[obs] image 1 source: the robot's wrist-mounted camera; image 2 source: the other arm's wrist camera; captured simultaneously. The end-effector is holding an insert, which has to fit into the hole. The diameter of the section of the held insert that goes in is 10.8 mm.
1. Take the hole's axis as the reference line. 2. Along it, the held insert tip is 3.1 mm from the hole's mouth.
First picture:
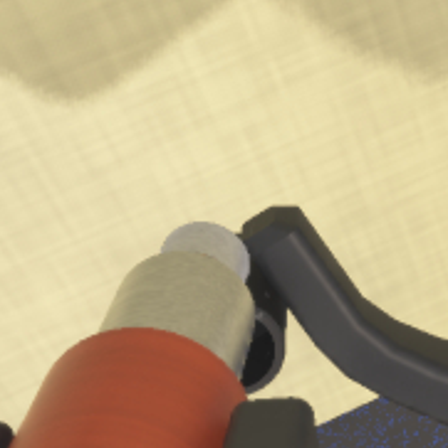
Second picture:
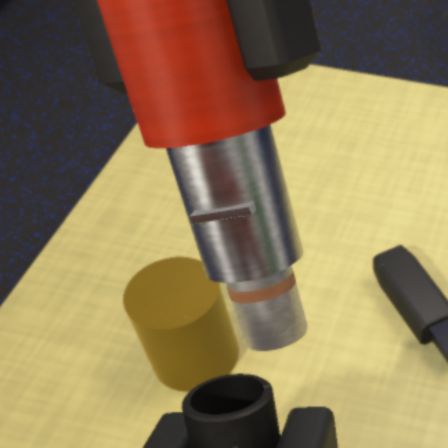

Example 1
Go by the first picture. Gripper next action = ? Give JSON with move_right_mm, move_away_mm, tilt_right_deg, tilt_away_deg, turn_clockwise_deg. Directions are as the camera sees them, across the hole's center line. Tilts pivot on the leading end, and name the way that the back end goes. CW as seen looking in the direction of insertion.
{"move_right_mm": 4.6, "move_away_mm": 13.5, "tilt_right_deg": 5, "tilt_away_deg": -4, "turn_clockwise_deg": 0}
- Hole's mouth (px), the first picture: (230, 351)
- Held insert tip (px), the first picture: (205, 259)
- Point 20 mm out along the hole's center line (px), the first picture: (221, 430)
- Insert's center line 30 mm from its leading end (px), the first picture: (156, 390)
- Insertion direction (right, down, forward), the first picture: [-0.12, -0.35, 0.93]
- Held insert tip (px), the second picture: (276, 336)
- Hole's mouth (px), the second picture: (227, 394)
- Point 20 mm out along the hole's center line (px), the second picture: (203, 275)
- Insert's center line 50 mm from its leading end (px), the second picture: (186, 25)
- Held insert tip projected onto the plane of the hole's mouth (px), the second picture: (279, 352)
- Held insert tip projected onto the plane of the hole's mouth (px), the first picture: (207, 249)
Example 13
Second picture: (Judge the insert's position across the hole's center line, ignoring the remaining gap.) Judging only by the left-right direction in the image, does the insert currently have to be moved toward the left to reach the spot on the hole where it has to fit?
Yes
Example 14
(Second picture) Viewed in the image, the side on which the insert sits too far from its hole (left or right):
Right
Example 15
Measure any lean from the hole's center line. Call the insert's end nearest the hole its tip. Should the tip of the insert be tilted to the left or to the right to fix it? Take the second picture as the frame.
The tip should be tilted to the left.
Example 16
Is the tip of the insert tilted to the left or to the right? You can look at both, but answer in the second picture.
The tip is tilted to the right.
